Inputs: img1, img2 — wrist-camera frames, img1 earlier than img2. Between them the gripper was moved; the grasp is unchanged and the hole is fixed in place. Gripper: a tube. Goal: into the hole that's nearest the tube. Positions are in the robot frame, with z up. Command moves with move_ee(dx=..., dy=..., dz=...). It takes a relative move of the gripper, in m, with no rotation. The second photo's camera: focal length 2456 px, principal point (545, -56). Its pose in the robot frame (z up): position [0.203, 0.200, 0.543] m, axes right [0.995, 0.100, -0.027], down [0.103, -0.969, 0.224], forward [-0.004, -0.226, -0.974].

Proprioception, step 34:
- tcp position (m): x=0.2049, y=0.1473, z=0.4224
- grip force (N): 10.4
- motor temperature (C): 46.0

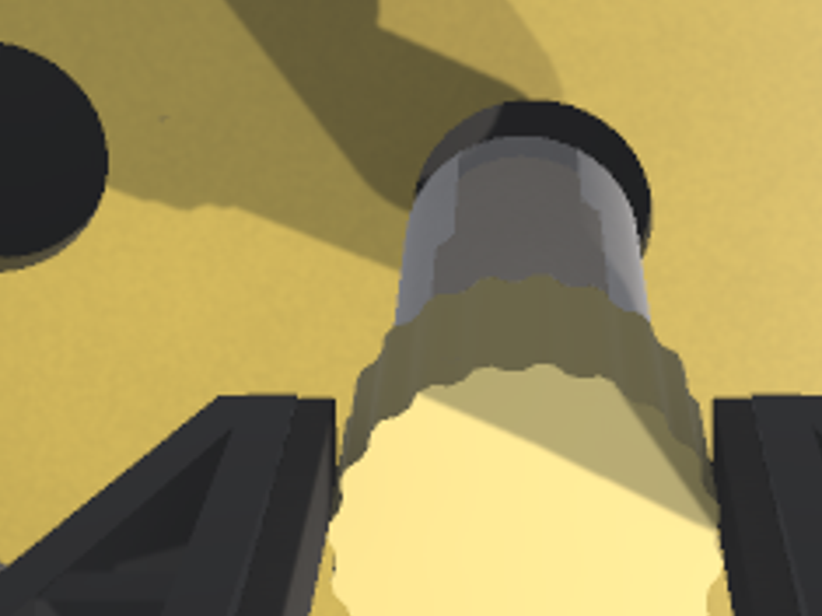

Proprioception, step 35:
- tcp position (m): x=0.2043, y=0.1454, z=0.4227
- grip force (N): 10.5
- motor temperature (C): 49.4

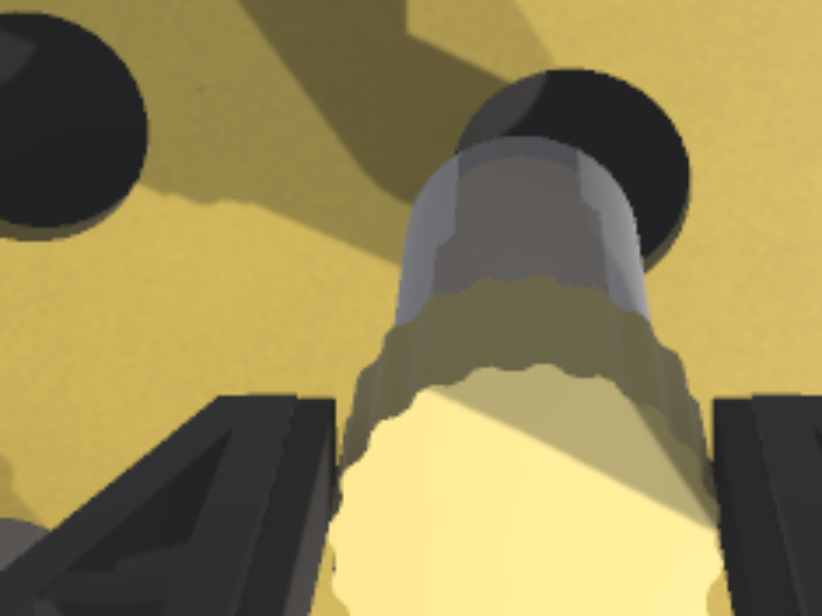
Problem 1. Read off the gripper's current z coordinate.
0.4227
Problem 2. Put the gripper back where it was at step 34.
move_ee(dx=0.0006, dy=0.0019, dz=-0.0003)
